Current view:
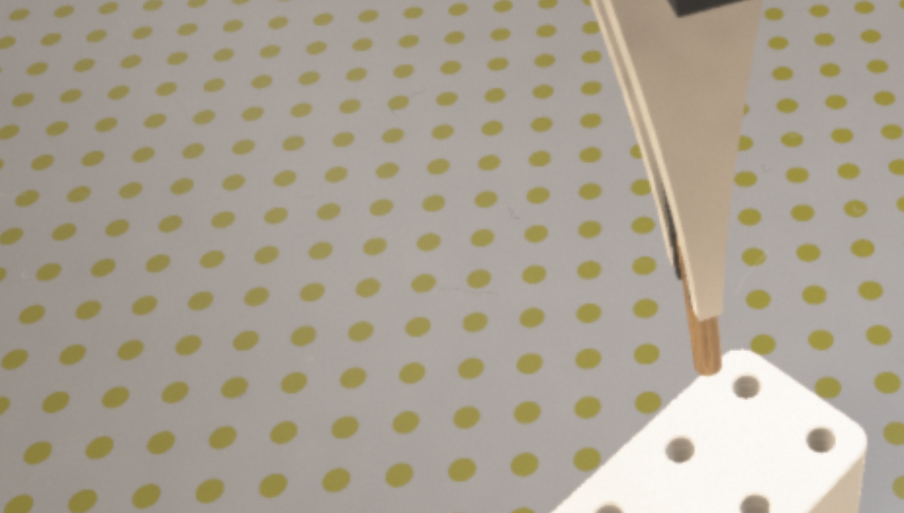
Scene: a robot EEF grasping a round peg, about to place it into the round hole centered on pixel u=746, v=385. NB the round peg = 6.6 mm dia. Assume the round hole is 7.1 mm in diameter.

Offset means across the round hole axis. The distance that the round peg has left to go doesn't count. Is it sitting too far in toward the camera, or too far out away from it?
Too far in toward the camera

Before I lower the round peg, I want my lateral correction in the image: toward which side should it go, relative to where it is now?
The right.

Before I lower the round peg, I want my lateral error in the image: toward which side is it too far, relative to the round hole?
The left.

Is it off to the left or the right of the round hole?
left
